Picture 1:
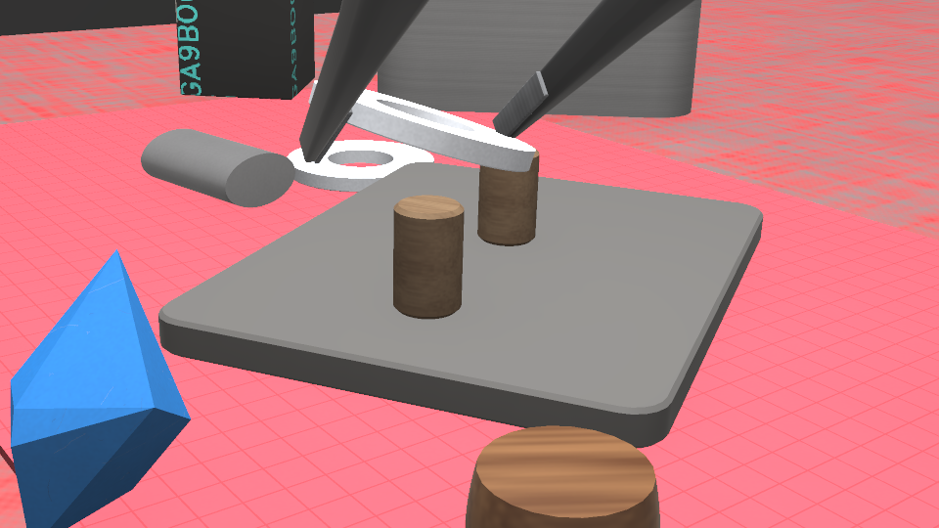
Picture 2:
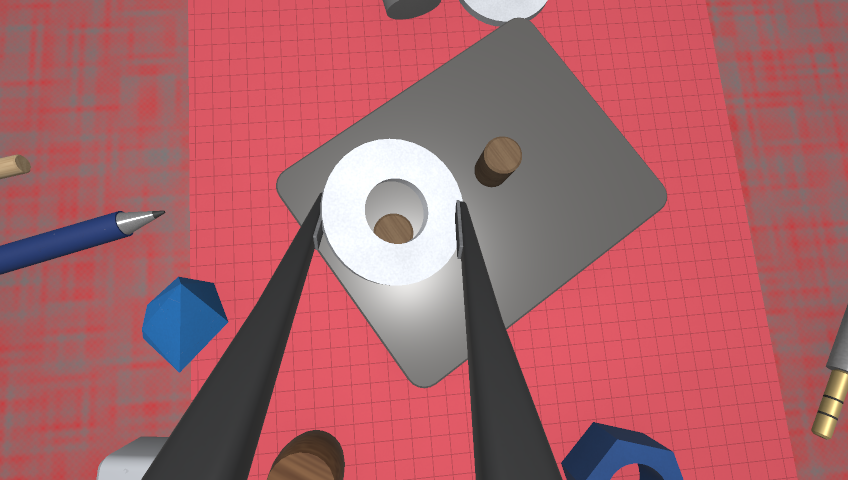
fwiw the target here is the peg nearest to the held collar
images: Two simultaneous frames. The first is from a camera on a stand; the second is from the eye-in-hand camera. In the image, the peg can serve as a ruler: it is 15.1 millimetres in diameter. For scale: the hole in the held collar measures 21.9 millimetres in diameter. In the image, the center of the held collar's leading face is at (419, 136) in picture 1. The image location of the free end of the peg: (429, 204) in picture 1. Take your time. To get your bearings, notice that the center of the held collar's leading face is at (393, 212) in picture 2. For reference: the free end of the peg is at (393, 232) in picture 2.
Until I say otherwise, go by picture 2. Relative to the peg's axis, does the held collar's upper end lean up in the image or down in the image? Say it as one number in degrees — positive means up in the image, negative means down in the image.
-1
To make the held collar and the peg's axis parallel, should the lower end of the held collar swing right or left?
Right
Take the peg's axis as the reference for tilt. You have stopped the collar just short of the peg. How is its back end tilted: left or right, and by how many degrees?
Right, 18°
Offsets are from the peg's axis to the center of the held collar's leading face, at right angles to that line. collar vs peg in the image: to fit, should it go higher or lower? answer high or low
low
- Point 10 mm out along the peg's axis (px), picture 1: (429, 158)
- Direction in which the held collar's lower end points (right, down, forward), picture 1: [-0.30, 0.94, 0.19]
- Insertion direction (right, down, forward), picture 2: [-0.04, 0.14, 0.99]
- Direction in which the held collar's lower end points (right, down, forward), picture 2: [-0.34, 0.11, 0.93]
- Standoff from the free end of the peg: 13.7 mm
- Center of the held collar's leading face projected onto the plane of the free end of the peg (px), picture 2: (394, 219)
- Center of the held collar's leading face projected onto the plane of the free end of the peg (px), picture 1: (418, 197)
